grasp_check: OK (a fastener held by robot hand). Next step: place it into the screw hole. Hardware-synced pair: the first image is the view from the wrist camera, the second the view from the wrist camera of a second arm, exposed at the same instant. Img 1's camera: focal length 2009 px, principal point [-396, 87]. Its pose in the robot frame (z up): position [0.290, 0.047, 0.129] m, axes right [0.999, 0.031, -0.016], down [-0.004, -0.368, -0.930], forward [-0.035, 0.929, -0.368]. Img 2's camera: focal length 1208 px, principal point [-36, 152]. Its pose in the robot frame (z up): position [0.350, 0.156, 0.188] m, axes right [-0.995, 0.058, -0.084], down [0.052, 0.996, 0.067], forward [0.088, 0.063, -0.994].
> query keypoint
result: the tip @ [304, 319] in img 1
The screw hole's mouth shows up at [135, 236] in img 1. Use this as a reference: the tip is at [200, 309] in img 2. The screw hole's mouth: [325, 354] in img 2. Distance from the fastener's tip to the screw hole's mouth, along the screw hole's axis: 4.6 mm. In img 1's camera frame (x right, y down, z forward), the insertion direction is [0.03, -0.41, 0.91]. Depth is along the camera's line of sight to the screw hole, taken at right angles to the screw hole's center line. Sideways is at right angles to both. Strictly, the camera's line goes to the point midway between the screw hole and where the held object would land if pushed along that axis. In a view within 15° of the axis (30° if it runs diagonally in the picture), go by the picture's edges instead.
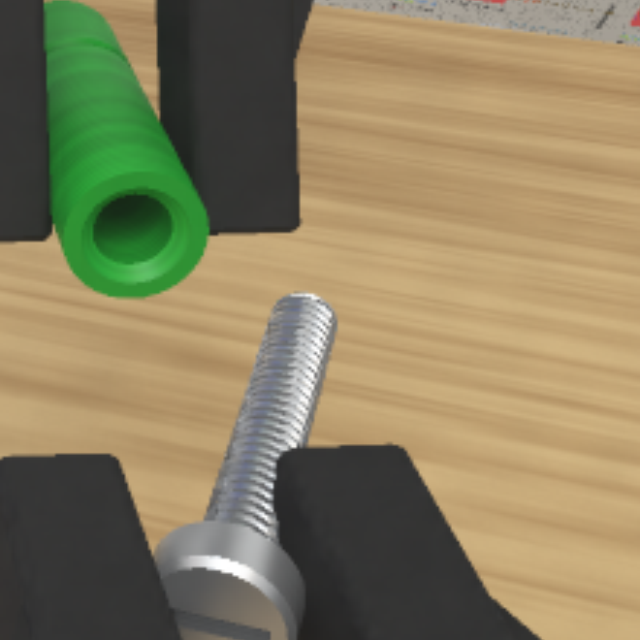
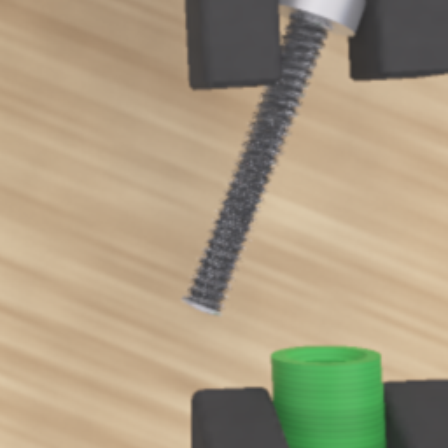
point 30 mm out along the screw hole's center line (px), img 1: [235, 462]
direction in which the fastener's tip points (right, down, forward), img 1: [0.43, -0.40, 0.81]
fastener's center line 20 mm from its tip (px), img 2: [266, 137]
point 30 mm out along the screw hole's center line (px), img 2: [311, 68]
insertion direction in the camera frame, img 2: [0.05, 1.00, 0.01]
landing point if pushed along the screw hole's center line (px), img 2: [203, 351]
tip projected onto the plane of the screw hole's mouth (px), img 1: [287, 288]
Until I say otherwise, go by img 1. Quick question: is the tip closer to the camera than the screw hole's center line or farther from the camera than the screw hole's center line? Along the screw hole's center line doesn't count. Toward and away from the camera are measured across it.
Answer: farther
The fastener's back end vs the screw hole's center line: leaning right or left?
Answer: left
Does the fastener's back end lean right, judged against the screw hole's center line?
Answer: no
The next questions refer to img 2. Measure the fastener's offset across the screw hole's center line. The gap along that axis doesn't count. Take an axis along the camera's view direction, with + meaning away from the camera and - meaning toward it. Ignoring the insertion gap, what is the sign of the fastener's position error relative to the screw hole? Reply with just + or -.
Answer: +
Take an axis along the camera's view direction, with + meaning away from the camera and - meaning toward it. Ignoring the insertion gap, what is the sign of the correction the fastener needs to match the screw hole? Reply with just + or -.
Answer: -
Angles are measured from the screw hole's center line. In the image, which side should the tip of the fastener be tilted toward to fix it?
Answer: Right
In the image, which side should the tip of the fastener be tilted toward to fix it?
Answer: Right
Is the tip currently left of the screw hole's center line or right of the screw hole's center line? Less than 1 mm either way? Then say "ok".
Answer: left
